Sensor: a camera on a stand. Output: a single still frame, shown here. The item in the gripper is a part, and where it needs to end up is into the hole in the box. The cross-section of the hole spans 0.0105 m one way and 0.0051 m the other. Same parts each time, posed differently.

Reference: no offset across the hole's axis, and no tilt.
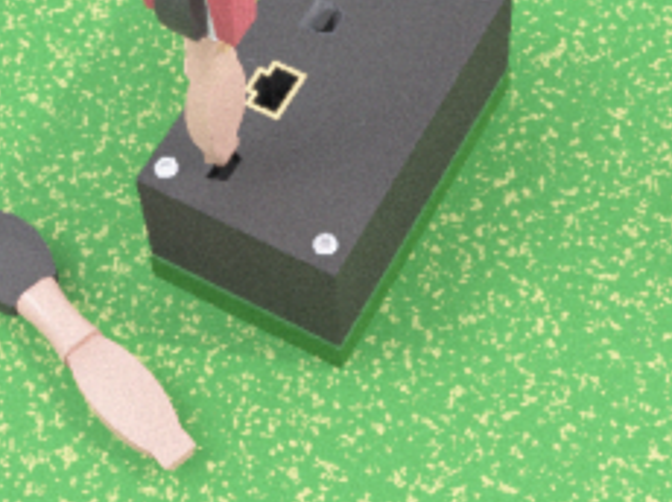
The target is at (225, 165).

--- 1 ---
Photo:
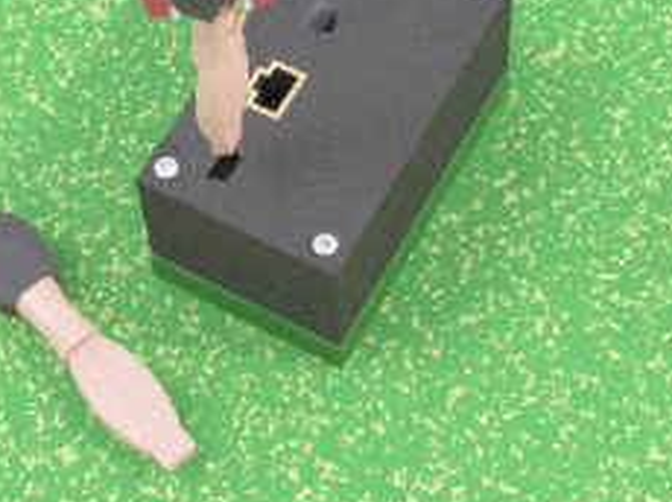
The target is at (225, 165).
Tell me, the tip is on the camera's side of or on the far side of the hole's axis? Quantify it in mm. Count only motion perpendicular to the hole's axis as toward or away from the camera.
camera's side, 1.4 mm
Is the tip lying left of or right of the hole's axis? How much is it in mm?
right, 1.4 mm

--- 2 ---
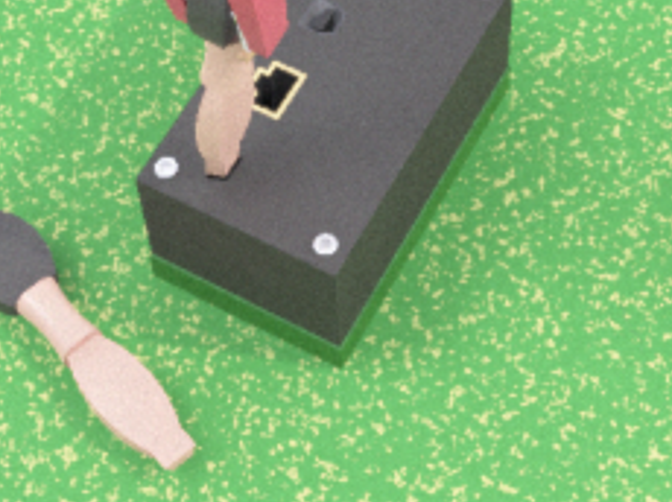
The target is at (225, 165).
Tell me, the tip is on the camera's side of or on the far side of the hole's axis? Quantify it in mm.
camera's side, 1.4 mm
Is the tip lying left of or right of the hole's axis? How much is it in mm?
left, 0.3 mm

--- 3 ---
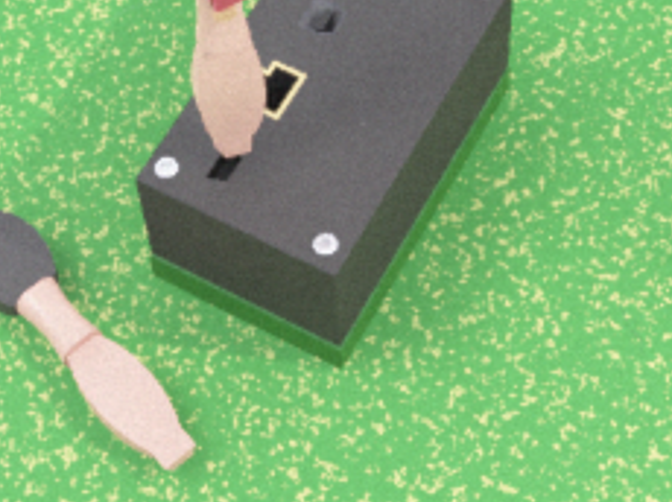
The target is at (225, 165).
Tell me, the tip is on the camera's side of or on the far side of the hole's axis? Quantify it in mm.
far side, 1.2 mm
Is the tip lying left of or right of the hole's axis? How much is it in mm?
right, 3.0 mm

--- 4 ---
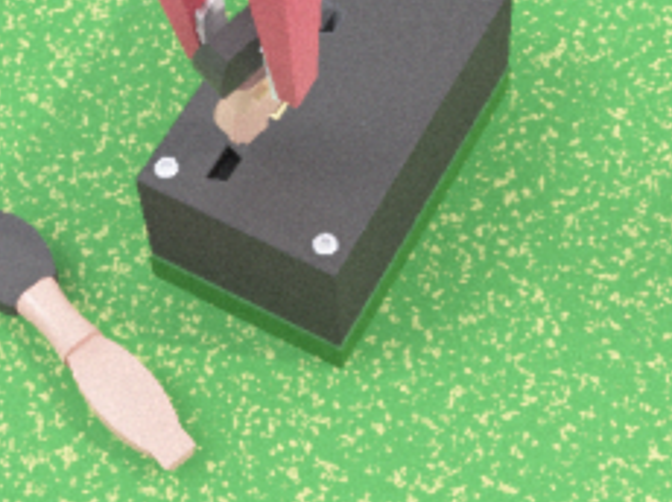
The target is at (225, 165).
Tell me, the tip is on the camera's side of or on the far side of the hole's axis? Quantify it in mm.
far side, 4.8 mm
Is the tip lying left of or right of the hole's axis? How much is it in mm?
right, 7.2 mm

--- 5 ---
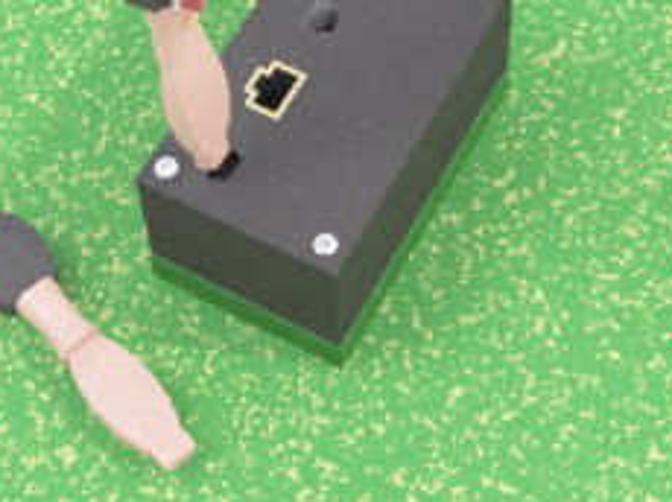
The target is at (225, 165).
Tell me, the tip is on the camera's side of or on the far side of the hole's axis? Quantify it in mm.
camera's side, 2.7 mm
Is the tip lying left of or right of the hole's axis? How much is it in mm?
left, 2.1 mm

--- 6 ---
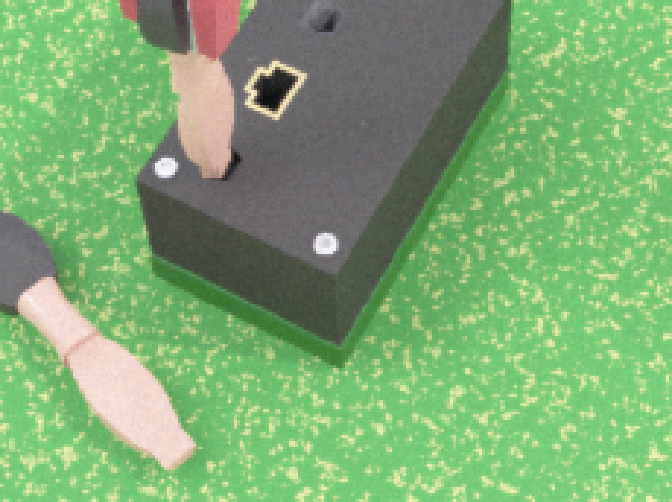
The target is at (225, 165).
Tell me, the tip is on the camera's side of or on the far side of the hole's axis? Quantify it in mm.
camera's side, 0.2 mm
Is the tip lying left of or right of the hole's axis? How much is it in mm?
left, 1.7 mm

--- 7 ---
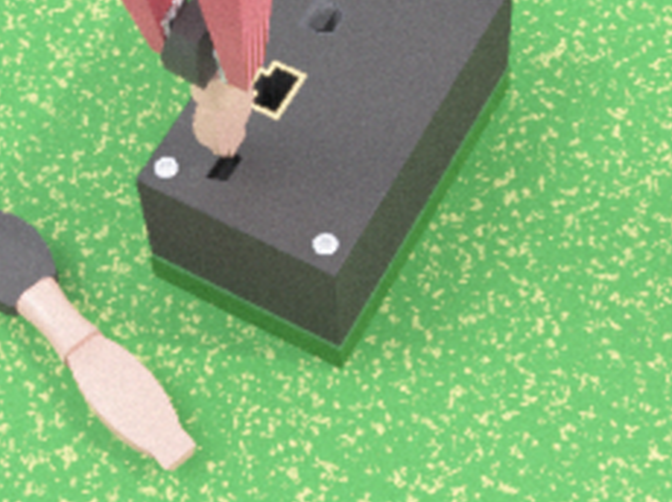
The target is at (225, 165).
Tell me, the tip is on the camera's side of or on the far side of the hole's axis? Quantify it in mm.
far side, 2.9 mm
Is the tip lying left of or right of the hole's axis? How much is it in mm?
right, 2.1 mm
